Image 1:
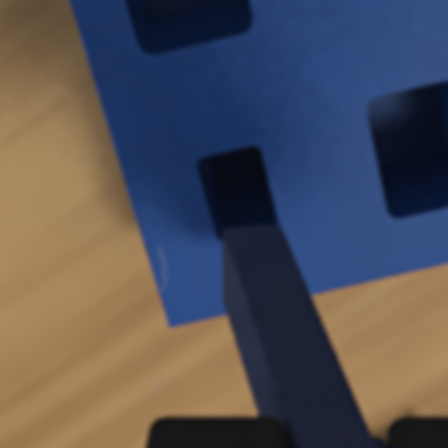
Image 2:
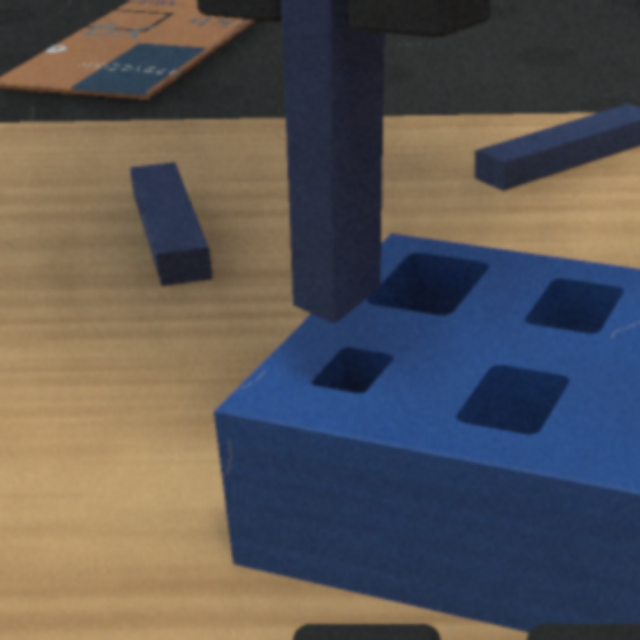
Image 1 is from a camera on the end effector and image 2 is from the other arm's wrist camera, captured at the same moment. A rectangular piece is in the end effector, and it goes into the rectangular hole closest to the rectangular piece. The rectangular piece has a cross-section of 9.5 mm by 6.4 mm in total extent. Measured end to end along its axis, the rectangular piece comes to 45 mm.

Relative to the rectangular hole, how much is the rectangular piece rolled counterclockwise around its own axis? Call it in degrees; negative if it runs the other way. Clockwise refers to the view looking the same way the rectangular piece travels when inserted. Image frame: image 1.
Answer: -13
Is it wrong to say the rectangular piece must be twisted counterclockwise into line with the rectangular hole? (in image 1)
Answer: No
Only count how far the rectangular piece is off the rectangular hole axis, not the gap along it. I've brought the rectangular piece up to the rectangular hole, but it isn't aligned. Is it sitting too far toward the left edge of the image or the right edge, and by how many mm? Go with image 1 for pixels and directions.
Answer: The right edge, 0.8 mm
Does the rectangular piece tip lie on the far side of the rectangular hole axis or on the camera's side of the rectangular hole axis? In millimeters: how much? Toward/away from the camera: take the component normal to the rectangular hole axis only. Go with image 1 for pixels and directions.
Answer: 3.7 mm to the far side
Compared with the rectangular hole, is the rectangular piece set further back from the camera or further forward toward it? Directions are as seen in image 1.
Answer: Further back
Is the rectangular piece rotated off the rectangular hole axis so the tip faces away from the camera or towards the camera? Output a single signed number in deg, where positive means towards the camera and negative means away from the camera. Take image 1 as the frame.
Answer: 7
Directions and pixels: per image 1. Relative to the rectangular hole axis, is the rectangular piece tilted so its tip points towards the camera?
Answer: yes
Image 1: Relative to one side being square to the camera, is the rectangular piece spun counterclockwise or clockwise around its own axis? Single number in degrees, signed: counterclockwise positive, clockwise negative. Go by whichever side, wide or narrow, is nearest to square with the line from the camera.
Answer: -17
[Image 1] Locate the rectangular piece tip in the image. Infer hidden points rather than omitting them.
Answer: (252, 266)
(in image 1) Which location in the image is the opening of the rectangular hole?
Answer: (238, 194)
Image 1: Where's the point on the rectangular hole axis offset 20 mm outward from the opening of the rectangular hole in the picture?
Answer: (244, 264)
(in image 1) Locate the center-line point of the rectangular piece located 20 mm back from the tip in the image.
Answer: (290, 370)
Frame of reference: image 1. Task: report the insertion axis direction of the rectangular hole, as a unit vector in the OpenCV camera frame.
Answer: [-0.07, -0.45, 0.89]
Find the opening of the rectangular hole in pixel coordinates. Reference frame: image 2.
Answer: (353, 369)
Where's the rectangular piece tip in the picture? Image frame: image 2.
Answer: (337, 295)
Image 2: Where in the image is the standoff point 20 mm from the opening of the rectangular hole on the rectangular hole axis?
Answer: (344, 219)
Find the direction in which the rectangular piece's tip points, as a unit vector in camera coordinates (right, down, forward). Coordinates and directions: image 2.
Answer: [-0.04, 0.70, 0.71]
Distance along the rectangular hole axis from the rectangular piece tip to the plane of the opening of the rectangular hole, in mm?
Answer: 12.0 mm
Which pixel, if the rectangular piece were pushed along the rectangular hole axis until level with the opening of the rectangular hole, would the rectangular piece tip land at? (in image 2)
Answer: (342, 384)
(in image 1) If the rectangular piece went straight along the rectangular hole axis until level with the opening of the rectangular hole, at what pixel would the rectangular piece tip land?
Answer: (248, 224)
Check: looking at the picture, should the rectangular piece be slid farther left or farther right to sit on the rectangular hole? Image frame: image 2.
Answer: Farther right
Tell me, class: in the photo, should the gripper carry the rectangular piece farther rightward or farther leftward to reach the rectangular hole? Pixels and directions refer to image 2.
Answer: It should carry it farther rightward.
